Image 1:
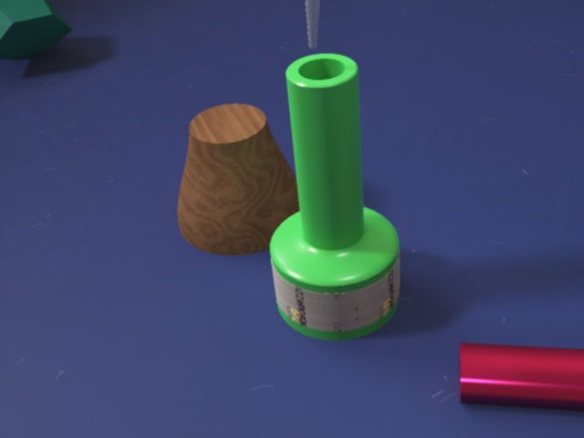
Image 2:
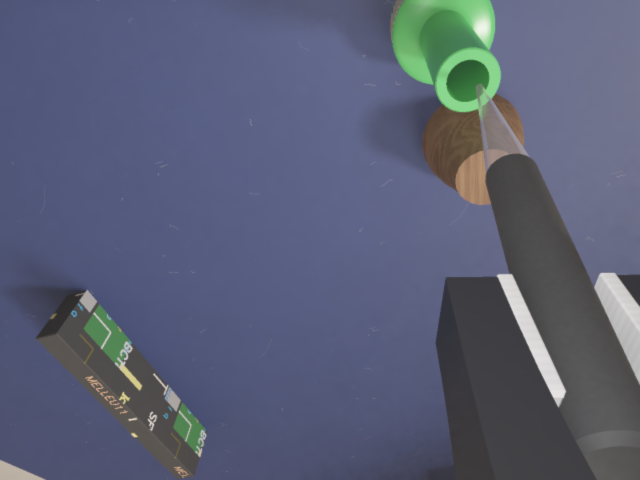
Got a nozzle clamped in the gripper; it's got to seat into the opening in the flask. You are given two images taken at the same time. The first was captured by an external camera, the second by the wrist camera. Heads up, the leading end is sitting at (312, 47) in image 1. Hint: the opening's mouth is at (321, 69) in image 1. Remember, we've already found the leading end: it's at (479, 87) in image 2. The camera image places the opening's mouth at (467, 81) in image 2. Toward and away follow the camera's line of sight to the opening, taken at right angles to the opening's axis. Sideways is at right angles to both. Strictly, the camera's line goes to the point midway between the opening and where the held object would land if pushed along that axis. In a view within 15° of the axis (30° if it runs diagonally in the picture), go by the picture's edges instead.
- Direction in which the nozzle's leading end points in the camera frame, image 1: [0.02, 0.80, 0.60]
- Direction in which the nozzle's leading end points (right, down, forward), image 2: [0.13, -0.59, 0.80]
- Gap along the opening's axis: 7.0 mm
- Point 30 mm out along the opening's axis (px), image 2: (487, 119)
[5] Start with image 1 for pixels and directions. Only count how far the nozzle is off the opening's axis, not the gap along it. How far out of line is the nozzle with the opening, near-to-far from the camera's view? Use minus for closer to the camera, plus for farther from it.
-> -0.9 mm
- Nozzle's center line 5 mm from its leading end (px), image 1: (312, 28)
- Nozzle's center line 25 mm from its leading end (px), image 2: (491, 119)
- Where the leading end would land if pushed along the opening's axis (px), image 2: (475, 79)
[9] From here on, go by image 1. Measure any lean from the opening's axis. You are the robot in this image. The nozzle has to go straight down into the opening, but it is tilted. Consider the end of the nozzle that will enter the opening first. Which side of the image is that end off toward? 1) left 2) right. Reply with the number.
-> 1
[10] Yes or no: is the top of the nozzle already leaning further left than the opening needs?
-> no
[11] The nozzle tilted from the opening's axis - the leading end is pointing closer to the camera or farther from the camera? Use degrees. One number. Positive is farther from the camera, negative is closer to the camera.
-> -1
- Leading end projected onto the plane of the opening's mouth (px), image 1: (314, 71)
